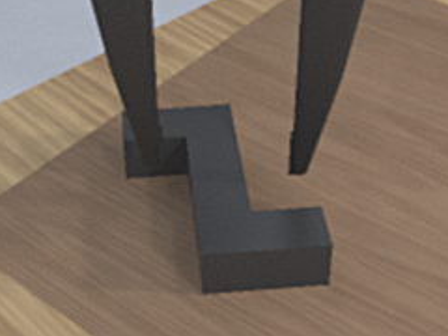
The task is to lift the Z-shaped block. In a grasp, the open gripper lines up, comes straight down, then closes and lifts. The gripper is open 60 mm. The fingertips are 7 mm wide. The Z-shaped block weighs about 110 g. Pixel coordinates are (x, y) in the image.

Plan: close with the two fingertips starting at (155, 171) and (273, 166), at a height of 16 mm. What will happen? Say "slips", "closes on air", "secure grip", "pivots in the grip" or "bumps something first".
secure grip
